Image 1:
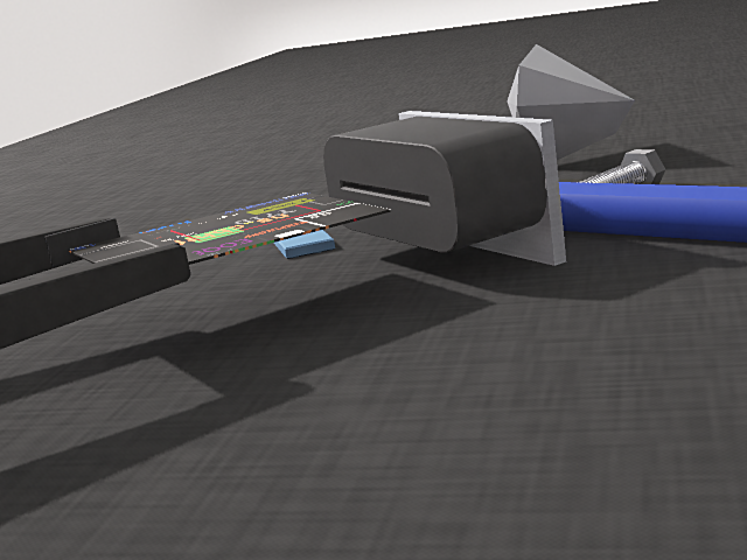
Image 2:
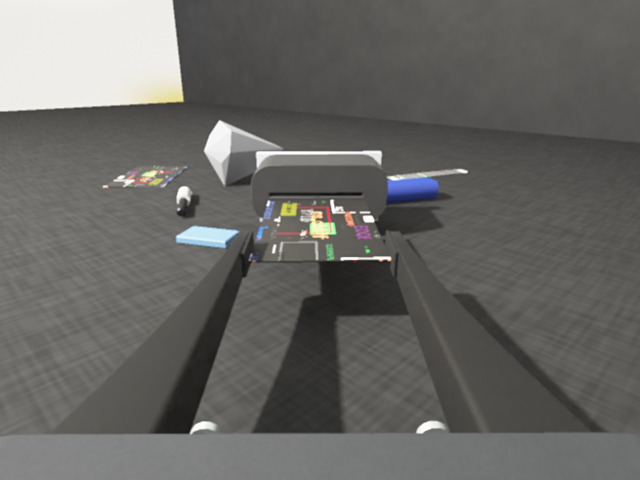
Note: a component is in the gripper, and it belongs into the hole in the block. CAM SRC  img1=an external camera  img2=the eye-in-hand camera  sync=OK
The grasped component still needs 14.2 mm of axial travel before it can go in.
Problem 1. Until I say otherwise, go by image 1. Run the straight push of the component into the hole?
Yes. It's lined up and straight, so push it straight in.
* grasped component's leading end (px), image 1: (346, 201)
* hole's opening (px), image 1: (381, 192)
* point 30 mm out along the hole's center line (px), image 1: (304, 213)
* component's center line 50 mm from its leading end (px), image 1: (208, 236)
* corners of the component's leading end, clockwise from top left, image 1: (308, 192), (388, 208), (388, 211), (308, 195)
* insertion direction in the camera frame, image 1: [0.84, -0.26, 0.47]
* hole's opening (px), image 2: (316, 195)
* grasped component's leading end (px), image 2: (316, 201)
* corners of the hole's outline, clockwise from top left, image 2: (270, 193), (361, 193), (361, 196), (270, 196)
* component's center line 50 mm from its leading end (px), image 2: (318, 230)
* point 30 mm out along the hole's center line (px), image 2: (316, 210)
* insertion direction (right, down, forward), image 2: [-0.01, -0.36, 0.93]
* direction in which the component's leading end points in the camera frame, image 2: [-0.02, -0.35, 0.94]
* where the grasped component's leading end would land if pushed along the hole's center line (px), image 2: (316, 194)
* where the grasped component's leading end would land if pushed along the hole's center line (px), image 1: (382, 191)
